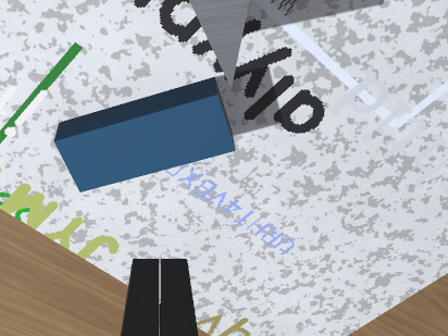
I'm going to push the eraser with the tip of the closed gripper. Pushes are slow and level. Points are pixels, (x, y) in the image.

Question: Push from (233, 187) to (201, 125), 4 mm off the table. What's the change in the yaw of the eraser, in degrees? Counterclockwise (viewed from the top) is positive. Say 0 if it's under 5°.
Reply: 26
